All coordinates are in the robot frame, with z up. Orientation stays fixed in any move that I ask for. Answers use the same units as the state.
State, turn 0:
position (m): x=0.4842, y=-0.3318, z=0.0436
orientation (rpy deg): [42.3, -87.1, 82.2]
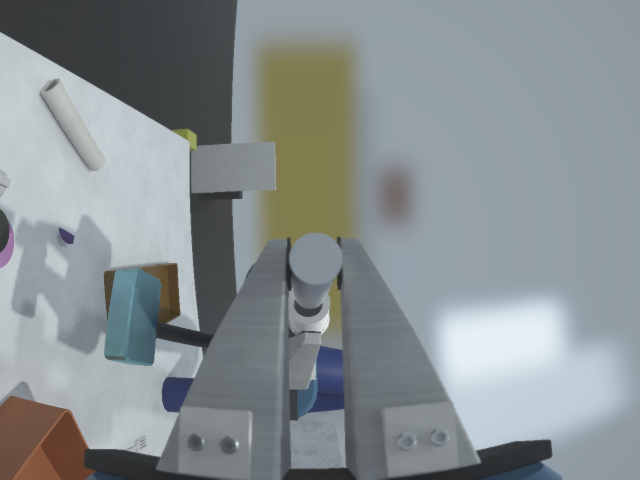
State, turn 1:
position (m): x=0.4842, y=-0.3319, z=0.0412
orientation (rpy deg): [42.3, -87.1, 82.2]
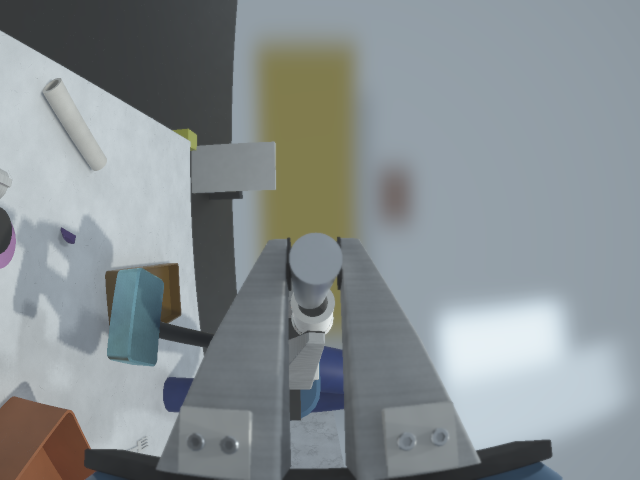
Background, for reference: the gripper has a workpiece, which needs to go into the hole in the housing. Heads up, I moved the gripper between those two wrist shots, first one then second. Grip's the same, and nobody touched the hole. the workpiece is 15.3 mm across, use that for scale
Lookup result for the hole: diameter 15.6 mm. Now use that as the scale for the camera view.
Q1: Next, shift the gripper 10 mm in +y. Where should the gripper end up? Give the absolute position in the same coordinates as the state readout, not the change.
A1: x=0.4842, y=-0.3219, z=0.0412
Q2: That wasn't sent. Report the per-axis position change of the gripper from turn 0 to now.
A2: x=0.0000, y=-0.0001, z=-0.0024
